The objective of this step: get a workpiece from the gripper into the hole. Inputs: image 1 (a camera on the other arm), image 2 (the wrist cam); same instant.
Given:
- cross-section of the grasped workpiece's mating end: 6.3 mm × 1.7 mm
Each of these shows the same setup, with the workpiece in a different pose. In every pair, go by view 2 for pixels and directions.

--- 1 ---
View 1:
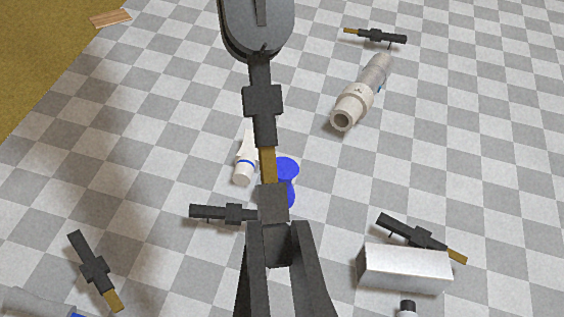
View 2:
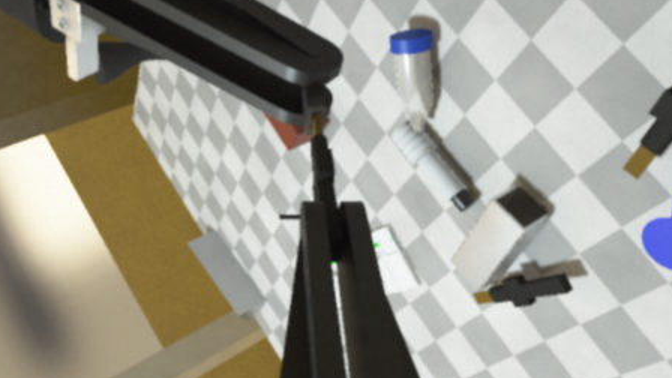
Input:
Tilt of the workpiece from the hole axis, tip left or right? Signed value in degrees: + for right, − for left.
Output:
0
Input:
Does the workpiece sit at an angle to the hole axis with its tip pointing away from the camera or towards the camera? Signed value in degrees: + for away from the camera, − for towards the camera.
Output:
0
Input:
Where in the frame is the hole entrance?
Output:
(315, 121)
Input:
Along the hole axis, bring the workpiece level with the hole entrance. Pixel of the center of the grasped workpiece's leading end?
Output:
(315, 121)
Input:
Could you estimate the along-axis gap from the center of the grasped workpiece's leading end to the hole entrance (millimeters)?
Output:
0 mm

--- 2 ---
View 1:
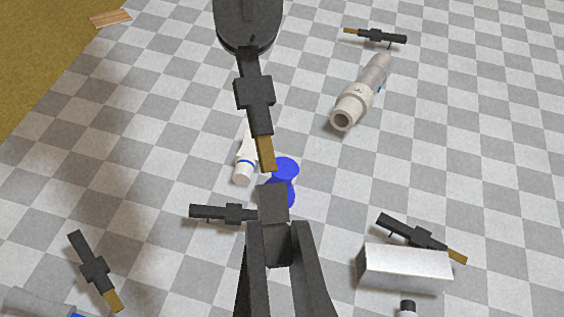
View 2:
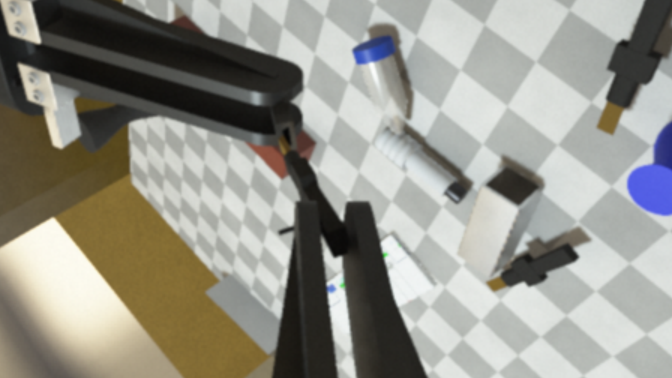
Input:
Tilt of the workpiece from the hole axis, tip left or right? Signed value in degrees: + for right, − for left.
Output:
-7
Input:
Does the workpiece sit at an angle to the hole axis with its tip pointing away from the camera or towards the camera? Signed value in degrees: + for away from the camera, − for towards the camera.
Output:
4
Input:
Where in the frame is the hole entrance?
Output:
(286, 137)
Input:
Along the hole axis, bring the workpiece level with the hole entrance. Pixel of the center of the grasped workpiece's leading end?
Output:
(280, 137)
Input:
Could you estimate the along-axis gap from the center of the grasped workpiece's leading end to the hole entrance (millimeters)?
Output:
4 mm

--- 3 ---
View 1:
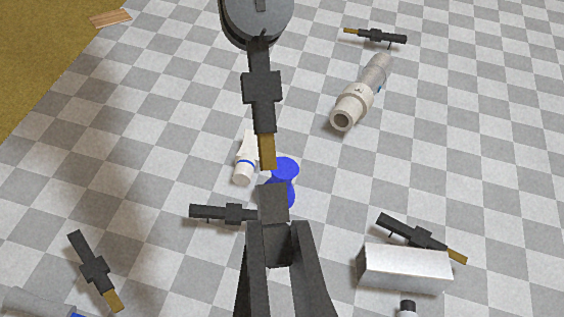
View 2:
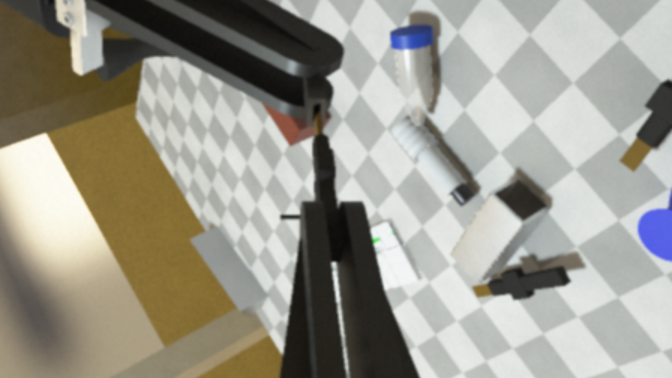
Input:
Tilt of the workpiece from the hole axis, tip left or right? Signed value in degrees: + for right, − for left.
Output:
0
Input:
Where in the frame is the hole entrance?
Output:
(316, 112)
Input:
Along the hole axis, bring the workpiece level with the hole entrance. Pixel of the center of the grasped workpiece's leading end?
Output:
(316, 113)
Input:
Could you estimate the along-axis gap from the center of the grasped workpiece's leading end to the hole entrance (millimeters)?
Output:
5 mm

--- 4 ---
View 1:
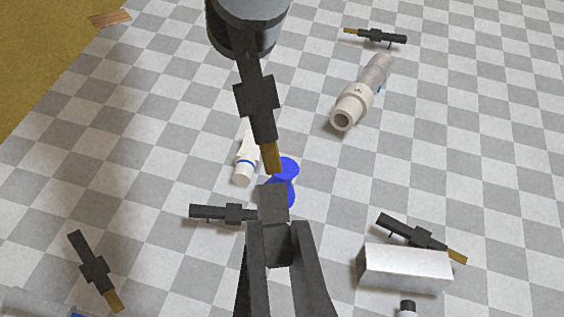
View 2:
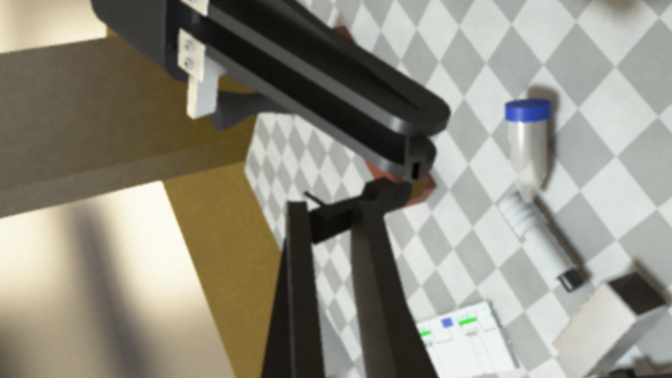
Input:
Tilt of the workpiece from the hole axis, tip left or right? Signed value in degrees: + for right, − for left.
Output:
27
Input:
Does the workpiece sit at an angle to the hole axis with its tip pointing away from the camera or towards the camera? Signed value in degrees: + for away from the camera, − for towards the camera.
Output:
20
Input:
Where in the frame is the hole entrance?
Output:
(415, 171)
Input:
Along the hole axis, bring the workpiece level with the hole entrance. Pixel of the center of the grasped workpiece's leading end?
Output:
(423, 179)
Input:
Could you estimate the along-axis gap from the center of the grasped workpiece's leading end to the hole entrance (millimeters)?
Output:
4 mm
